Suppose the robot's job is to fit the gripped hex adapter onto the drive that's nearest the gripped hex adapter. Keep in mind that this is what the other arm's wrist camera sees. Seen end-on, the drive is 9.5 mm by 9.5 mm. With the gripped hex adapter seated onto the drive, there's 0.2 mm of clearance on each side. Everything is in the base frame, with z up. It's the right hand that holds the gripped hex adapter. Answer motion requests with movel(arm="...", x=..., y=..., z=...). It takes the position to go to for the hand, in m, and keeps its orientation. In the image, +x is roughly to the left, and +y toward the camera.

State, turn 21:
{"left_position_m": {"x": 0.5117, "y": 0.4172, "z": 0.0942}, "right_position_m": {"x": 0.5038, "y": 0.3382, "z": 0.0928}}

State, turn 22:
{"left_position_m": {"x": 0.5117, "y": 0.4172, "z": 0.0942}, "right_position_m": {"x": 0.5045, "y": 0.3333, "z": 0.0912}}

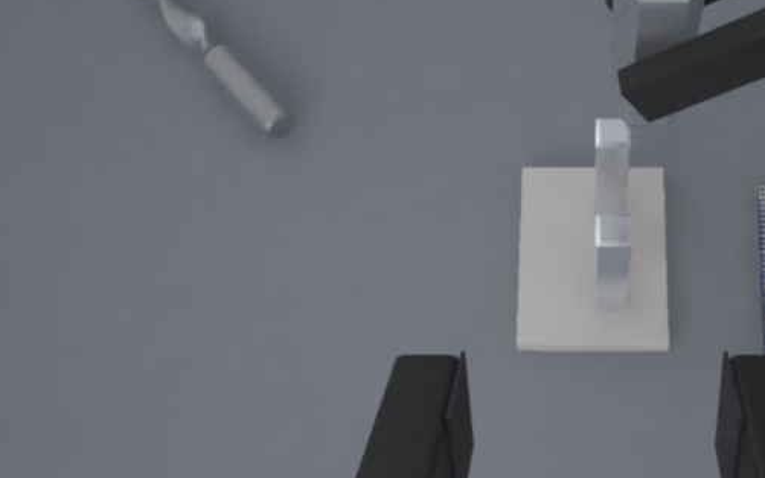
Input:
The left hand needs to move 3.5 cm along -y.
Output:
movel(arm="left", x=0.5117, y=0.3822, z=0.0942)
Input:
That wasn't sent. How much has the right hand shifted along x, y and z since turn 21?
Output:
{"x": 0.0007, "y": -0.0049, "z": -0.0016}
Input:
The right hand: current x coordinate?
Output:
0.5045
